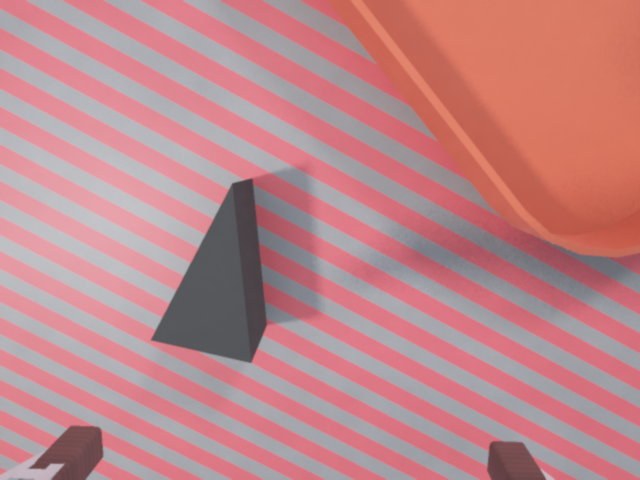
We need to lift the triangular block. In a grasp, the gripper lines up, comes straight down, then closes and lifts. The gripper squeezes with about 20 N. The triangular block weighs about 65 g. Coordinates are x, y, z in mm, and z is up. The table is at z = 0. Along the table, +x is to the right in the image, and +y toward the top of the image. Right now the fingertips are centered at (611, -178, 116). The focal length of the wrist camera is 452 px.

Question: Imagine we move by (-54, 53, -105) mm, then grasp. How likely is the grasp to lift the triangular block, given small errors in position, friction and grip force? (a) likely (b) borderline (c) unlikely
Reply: a

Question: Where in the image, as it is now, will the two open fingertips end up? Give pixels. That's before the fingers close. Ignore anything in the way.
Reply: (95, 204) and (307, 208)

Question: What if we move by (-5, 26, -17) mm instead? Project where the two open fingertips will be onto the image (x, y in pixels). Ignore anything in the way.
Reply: (108, 327) and (457, 337)

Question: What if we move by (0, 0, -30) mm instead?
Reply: (149, 385) and (457, 396)
